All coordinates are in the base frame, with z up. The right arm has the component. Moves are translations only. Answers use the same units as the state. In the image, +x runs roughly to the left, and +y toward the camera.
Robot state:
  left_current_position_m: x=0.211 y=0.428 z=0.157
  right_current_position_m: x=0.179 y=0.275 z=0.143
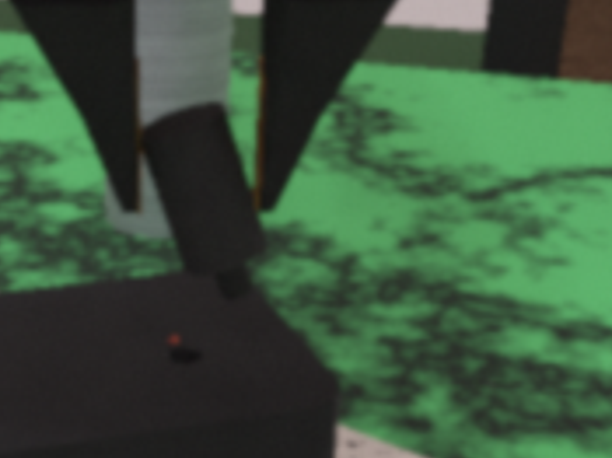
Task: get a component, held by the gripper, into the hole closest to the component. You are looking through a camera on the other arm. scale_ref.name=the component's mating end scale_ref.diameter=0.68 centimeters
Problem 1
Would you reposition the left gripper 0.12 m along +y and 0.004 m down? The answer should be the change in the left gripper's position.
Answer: x=0.000 y=0.120 z=-0.004
